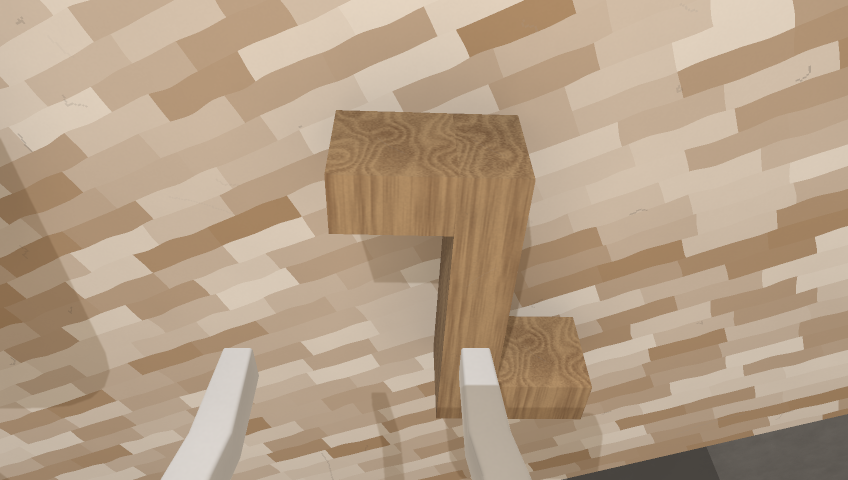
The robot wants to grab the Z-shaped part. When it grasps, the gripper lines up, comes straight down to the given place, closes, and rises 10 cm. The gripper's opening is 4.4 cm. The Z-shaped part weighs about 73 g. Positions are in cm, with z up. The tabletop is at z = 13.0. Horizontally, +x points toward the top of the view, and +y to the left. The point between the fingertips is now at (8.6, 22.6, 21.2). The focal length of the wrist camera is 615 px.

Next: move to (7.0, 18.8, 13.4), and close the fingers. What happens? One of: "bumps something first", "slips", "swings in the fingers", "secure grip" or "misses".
secure grip

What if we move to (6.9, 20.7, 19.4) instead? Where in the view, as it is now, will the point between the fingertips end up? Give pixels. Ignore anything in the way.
(439, 348)

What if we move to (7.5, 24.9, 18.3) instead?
(279, 303)

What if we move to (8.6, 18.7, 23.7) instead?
(559, 469)

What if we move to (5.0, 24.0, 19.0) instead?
(322, 383)
